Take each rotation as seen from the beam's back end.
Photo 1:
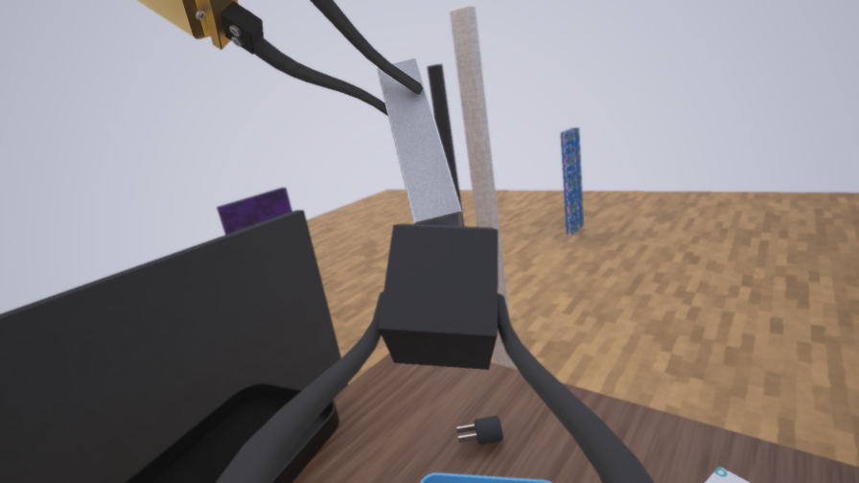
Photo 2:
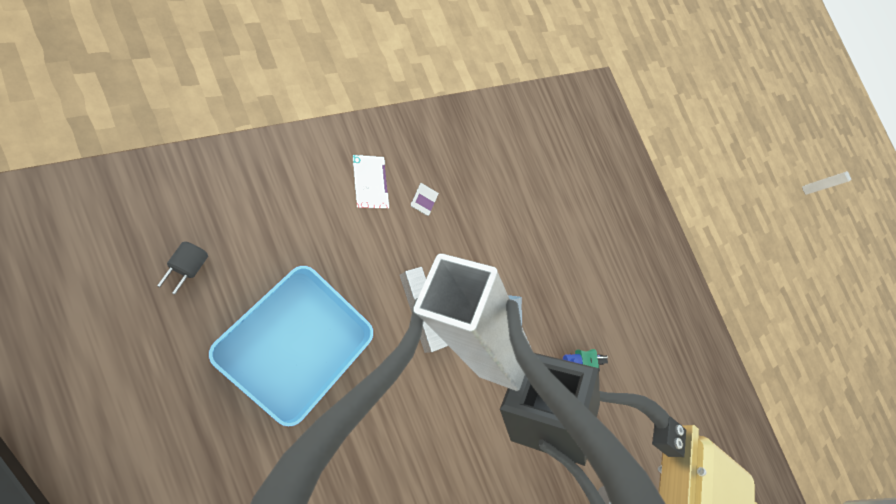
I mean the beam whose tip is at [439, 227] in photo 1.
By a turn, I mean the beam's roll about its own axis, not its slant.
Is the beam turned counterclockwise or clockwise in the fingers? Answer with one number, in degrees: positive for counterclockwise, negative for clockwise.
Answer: -20.2
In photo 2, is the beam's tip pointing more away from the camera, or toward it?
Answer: Away
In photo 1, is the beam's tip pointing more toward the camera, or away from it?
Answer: Toward
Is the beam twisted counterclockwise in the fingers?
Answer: No
